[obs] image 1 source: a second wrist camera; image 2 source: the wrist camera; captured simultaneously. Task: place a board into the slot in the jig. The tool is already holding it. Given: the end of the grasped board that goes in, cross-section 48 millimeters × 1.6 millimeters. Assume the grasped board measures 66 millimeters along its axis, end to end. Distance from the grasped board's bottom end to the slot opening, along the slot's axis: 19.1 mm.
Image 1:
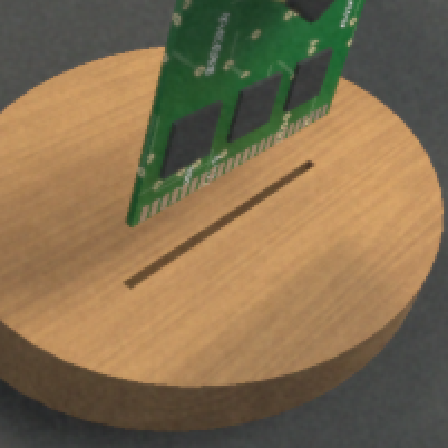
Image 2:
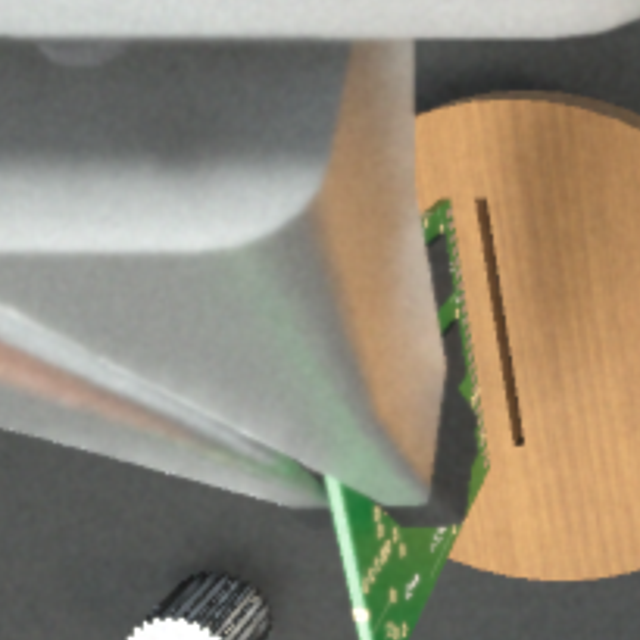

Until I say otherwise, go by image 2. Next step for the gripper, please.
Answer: Swing the board's tail end 3° to the left, pivoting on its leading end. Shift the board 0.0042 m toward the bottom of the picture. Then slide it straight in.
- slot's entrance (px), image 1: (231, 216)
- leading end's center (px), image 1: (240, 161)
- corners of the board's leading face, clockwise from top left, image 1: (127, 222), (321, 111), (326, 115), (133, 227)
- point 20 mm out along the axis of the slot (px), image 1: (256, 147)
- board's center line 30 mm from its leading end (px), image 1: (274, 41)
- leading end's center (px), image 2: (467, 339)
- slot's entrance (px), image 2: (500, 327)
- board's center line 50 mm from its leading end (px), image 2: (381, 463)
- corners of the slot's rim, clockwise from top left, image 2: (474, 197), (486, 197), (524, 445), (513, 445)
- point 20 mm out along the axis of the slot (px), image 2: (471, 364)
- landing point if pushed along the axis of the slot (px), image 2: (495, 305)
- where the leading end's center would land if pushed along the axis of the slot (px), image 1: (216, 227)
